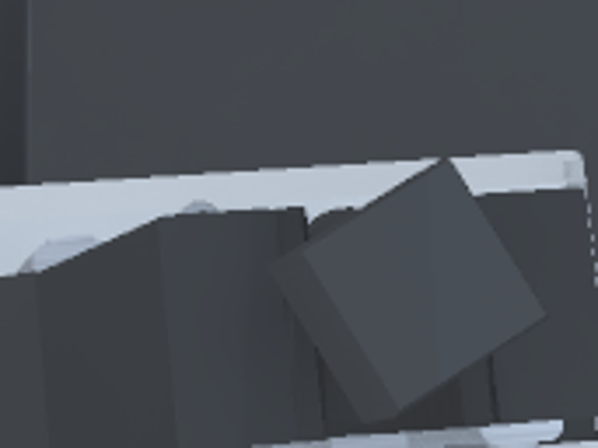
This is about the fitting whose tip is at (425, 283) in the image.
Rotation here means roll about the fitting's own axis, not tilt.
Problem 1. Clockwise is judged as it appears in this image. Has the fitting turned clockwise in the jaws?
No
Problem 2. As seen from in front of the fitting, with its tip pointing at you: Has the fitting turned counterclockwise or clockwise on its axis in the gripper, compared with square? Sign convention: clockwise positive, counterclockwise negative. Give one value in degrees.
-26
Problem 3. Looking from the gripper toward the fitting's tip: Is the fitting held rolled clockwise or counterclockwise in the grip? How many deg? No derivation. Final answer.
26° clockwise
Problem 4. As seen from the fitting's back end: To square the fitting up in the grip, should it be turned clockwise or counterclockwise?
Counterclockwise
